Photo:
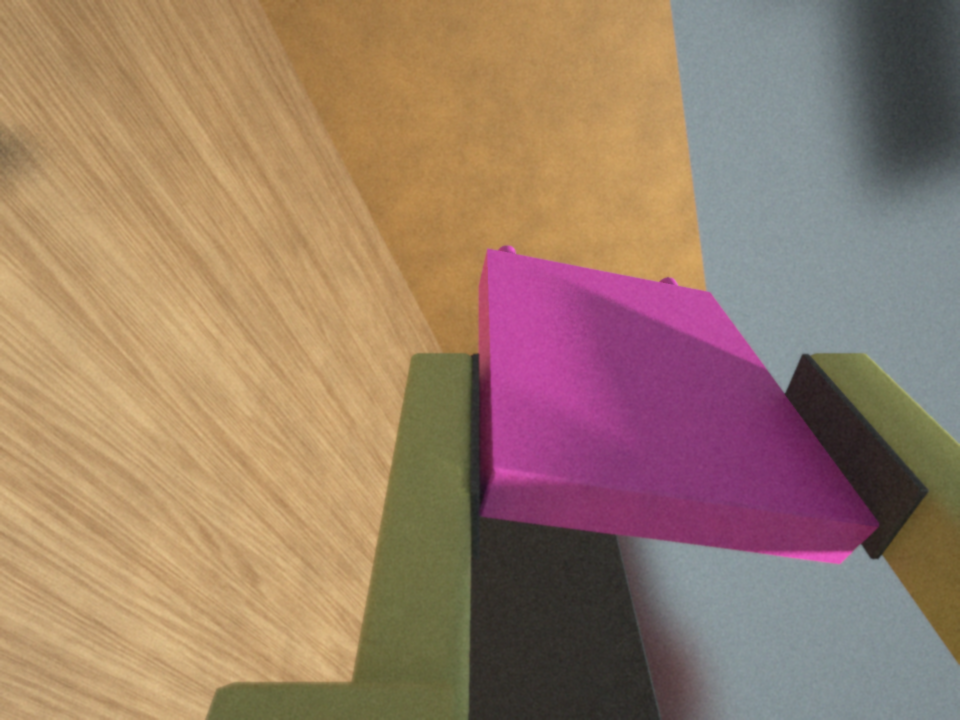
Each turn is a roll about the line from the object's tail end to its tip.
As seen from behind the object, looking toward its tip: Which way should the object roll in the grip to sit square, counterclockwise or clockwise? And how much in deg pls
counterclockwise, 11.8°
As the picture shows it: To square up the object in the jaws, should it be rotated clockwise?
no
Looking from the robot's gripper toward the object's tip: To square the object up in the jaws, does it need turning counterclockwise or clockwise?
counterclockwise
